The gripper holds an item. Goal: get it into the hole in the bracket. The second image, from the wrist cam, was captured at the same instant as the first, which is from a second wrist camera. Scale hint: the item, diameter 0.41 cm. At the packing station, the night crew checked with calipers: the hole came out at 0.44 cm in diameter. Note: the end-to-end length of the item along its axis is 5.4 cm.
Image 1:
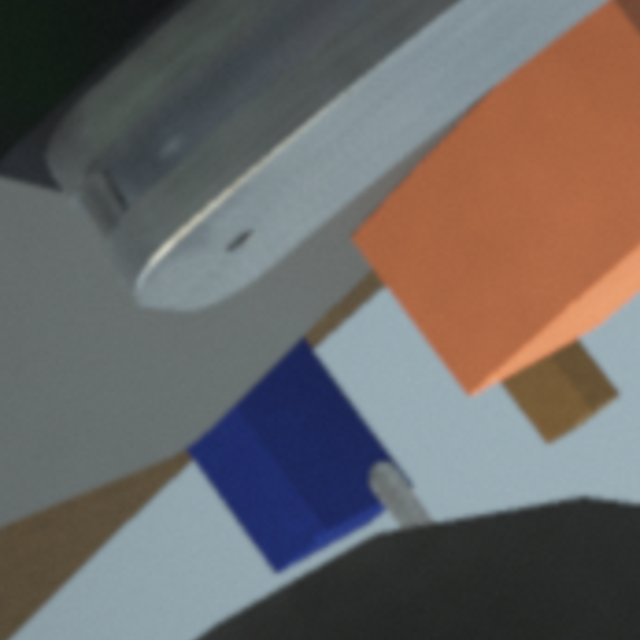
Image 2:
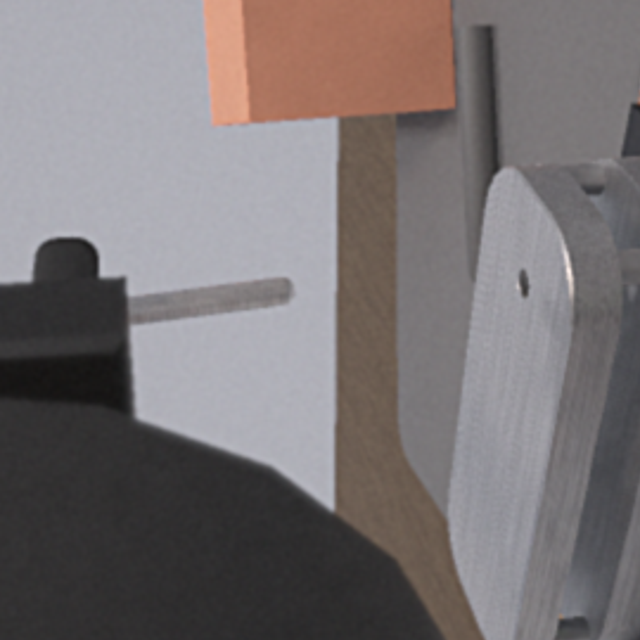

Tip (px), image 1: (376, 465)
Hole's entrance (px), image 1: (240, 241)
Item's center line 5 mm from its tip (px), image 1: (397, 497)
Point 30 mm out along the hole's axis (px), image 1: (371, 424)
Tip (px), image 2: (294, 289)
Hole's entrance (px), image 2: (523, 283)
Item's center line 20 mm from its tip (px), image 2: (157, 307)
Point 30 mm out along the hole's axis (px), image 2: (324, 302)
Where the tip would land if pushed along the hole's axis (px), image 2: (525, 268)
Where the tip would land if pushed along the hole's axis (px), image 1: (225, 254)
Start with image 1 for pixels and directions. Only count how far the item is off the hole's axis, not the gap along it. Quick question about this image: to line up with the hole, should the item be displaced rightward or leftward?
It should be displaced rightward.
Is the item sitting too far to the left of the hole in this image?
Yes
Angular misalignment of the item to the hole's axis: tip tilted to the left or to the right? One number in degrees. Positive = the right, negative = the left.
+2.2
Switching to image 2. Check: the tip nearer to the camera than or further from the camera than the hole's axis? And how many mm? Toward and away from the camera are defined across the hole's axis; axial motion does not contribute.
Nearer, 2 mm
